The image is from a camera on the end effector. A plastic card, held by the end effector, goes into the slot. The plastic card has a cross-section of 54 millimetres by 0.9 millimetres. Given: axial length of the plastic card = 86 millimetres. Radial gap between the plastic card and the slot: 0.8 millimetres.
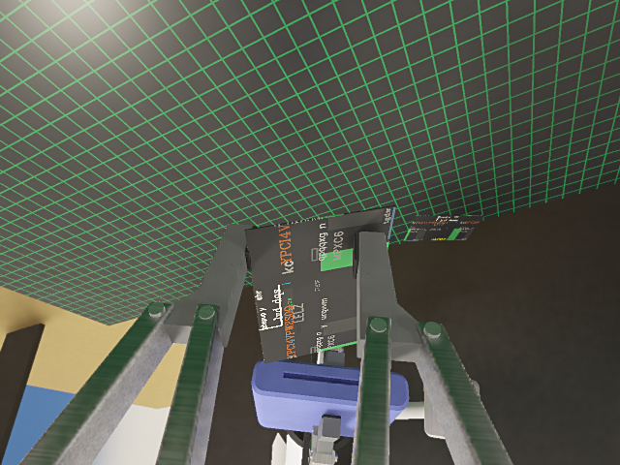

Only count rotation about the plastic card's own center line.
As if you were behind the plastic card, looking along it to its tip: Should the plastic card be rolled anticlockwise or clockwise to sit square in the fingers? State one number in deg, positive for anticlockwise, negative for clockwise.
-19
